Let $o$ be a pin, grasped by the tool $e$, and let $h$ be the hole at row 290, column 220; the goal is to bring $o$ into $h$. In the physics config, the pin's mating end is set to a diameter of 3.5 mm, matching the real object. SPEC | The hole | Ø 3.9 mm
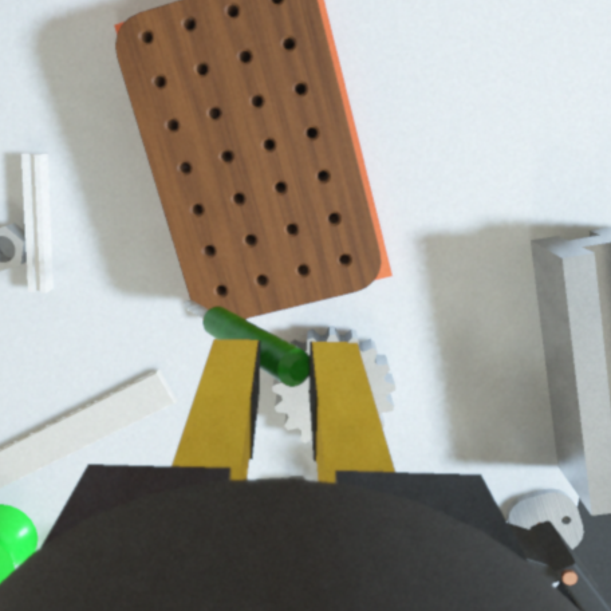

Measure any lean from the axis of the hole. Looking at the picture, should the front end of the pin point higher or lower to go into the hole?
higher
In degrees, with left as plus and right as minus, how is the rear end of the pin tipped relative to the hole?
-31°
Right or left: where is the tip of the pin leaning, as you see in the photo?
left
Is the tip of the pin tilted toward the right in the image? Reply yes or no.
no
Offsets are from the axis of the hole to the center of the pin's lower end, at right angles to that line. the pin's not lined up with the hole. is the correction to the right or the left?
to the right
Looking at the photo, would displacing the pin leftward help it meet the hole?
No
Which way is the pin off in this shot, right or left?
It's off to the left.
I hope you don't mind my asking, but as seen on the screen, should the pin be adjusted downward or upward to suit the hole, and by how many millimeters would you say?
Upward, 1 mm
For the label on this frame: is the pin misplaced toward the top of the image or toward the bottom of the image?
Bottom
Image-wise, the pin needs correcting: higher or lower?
Higher
